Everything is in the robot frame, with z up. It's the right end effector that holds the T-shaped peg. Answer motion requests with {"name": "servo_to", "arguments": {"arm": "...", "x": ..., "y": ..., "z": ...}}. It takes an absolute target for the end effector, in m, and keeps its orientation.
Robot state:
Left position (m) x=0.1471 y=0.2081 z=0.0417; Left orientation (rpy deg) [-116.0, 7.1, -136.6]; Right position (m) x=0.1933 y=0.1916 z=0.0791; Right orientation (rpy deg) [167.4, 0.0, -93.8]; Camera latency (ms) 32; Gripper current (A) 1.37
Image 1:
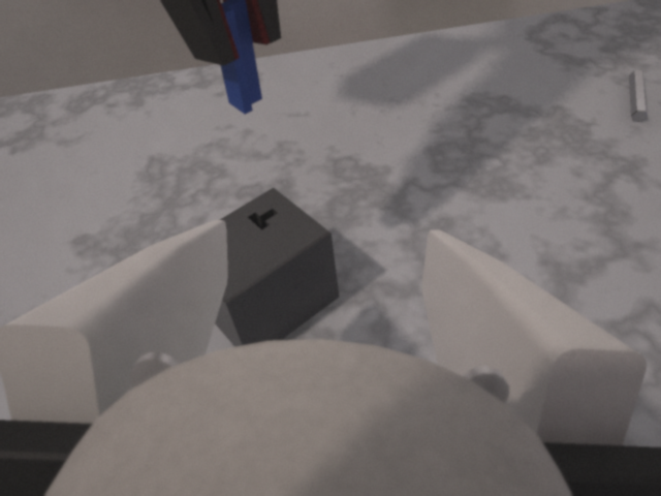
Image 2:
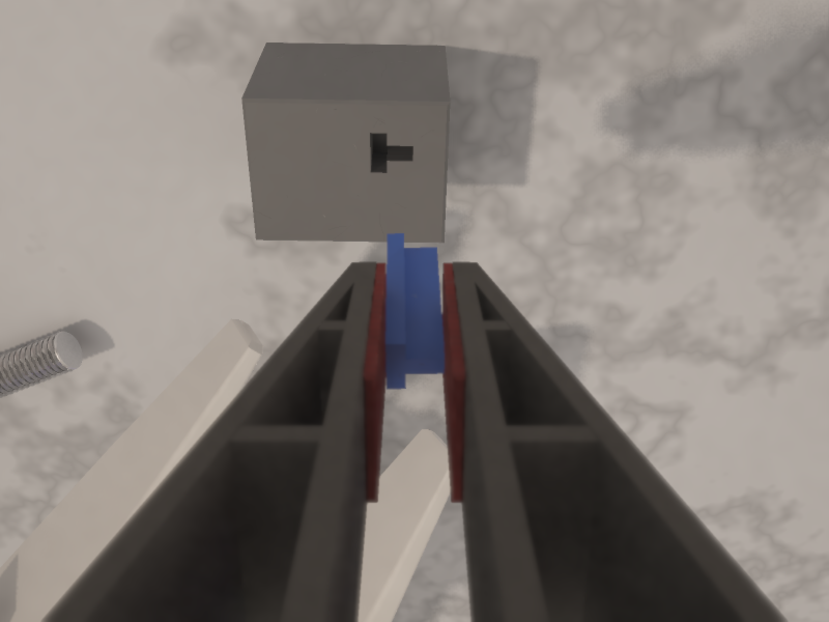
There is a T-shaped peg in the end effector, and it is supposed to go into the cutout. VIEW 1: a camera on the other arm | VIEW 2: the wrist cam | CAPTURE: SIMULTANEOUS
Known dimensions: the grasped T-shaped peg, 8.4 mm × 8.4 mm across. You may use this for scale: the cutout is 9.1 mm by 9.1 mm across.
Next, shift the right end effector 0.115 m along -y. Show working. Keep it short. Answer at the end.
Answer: Now at x=0.1933 y=0.1916 z=0.0791
Move by x=0.0000 y=-0.1150 z=0.0000
x: 0.1933 + 0.0000 = 0.1933
y: 0.1916 - 0.1150 = 0.0766
z: 0.0791 + 0.0000 = 0.0791
Final answer: {"name": "servo_to", "arguments": {"arm": "right", "x": 0.1933, "y": 0.0766, "z": 0.0791}}
